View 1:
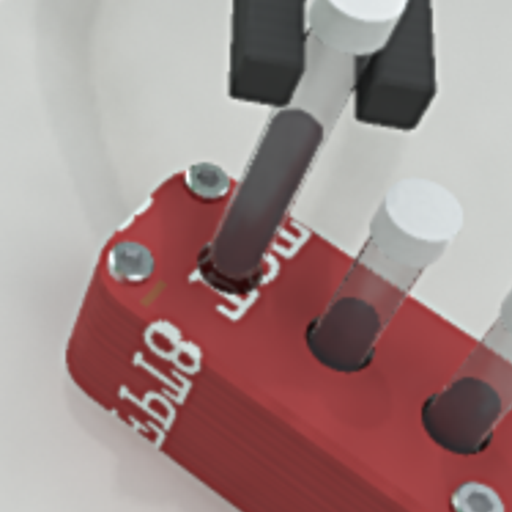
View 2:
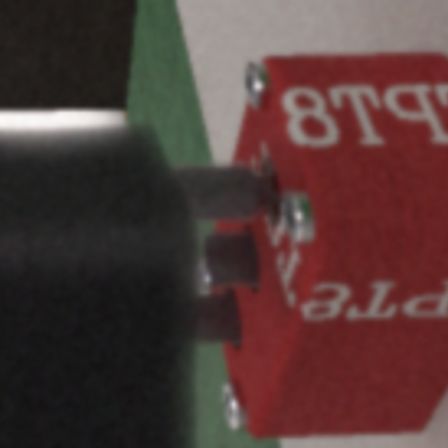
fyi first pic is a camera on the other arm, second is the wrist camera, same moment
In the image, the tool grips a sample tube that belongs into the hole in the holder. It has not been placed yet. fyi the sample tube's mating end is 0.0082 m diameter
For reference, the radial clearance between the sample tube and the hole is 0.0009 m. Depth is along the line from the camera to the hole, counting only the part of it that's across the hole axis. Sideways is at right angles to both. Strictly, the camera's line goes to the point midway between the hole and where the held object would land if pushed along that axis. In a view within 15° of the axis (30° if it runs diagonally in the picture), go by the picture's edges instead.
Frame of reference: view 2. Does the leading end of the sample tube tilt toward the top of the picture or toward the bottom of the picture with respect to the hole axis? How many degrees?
0 degrees
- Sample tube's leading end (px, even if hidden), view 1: (230, 266)
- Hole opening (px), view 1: (230, 266)
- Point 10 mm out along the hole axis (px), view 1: (248, 228)
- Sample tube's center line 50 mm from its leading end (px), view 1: (338, 44)
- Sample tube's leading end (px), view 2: (269, 191)
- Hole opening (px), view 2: (270, 191)
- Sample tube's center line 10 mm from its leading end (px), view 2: (204, 192)
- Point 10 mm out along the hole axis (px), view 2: (205, 192)
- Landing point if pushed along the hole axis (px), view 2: (270, 191)
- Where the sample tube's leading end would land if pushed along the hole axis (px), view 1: (230, 266)
